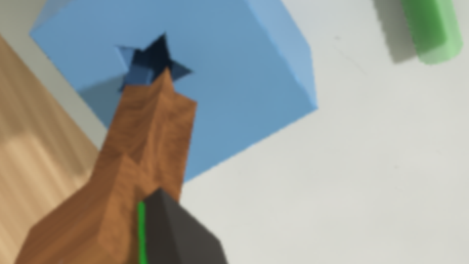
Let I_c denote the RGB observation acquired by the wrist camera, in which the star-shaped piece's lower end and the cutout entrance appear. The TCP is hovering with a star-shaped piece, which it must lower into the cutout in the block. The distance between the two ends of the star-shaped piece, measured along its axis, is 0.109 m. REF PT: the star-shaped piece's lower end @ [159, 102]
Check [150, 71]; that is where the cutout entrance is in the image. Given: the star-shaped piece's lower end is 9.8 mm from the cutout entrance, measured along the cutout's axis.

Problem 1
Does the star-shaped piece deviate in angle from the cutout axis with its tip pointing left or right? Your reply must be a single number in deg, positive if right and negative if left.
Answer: 2
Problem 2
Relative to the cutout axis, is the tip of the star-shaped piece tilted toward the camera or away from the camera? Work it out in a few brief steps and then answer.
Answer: Tip at [159, 102]
50 mm back along its center line: [137, 181]
If it were straight, that would be at [140, 194]
The difference has a component of 12.0 px toward the camera
At about 3.32 px/mm, that's 12.0 / 3.32 = 3.6 mm
Its rear end leans asin(3.6 / 50) = 4° that way, so its tip points away from the camera
Answer: away
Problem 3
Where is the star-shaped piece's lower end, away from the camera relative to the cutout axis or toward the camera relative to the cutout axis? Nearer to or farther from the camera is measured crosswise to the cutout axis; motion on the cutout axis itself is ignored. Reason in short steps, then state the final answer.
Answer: Tip at [159, 102], cutout at [150, 71]
Gap along the axis ≈ 9.8 mm
Pushed straight in, it lands at [162, 88]
Its miss has a component of 13.7 px away from the camera
Scale that way ≈ 3.0 px/mm
Offset = 13.7 / 3.0 = 4.6 mm
Answer: away
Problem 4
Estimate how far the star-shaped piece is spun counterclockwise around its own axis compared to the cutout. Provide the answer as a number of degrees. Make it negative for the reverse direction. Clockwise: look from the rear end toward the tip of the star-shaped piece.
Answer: 6
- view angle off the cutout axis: 25 degrees
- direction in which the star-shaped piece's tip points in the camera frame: [0.16, -0.58, 0.80]
